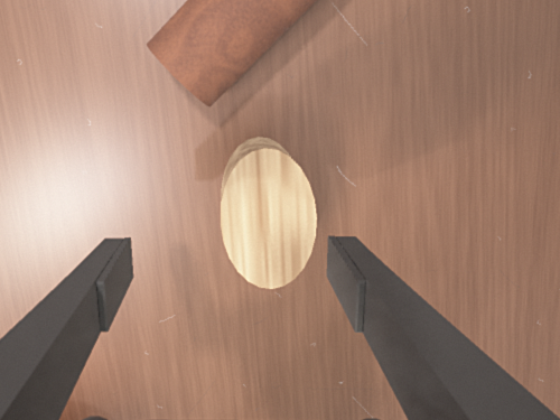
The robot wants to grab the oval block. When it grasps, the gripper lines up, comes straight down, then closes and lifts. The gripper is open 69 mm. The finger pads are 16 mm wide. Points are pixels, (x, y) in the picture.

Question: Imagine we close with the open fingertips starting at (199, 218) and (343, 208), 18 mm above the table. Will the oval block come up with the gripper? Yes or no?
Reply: Yes
